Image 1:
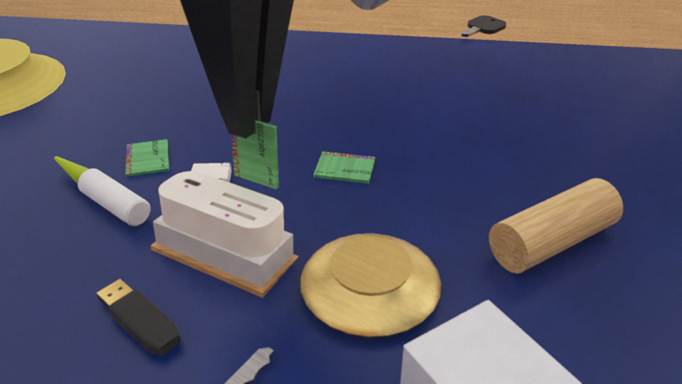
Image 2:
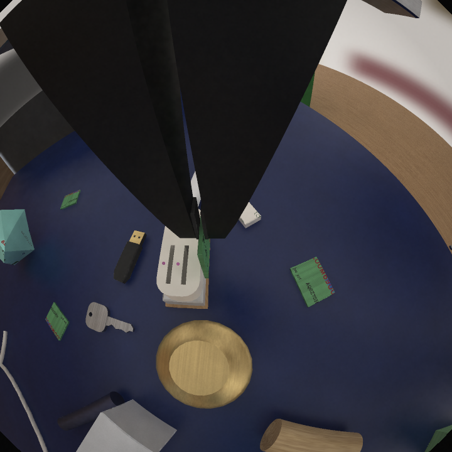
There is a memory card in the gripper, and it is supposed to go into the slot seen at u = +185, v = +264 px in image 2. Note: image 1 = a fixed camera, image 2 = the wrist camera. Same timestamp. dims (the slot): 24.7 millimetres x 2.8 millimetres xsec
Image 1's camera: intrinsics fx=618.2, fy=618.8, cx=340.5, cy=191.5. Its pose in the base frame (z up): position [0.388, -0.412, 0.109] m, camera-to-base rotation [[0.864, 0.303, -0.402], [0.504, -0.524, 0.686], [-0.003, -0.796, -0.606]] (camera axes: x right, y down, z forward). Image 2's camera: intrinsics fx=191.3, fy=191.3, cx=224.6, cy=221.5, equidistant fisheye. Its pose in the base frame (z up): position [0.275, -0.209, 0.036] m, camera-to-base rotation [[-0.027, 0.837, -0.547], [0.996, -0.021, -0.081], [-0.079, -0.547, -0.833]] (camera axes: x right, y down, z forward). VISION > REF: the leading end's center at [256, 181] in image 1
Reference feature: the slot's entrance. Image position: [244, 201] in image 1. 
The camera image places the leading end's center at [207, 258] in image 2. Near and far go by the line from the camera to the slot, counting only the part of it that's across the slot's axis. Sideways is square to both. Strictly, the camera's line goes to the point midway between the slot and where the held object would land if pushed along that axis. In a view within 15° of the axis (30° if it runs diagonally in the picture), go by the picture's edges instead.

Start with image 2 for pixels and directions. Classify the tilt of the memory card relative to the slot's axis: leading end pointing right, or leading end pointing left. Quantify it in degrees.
right, 0.1 degrees

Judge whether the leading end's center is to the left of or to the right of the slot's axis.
right

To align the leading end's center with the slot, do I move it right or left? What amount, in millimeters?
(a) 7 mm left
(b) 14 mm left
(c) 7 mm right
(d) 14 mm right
b
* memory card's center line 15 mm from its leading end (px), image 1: [254, 153]
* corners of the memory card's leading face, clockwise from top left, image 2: [206, 240], [210, 240], [208, 278], [204, 278]
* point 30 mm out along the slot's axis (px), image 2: [173, 240]
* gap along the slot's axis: 3 mm
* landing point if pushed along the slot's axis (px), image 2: [207, 260]
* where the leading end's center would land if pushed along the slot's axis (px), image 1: [256, 186]
